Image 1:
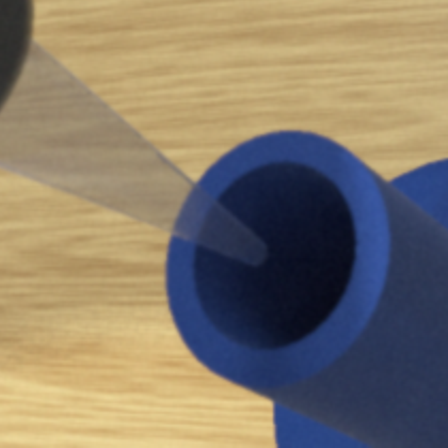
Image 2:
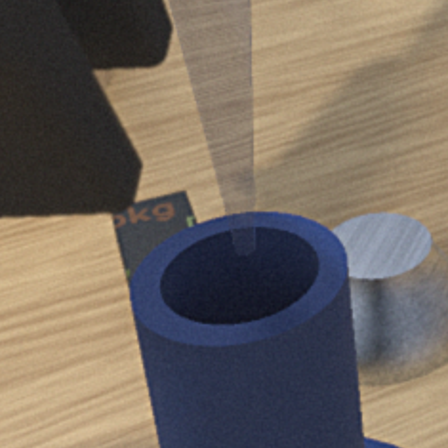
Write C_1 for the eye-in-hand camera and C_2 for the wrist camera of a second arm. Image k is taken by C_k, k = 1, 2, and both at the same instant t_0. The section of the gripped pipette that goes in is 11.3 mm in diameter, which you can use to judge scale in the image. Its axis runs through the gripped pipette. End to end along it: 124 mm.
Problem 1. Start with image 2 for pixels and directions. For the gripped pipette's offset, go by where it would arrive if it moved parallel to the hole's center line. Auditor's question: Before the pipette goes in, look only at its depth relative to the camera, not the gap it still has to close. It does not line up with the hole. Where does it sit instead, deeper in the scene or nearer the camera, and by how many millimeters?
Nearer the camera, 1 mm

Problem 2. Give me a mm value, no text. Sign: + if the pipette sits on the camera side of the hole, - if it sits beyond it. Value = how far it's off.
1

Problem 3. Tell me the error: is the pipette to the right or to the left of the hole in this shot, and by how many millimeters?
To the right, 1 millimeter
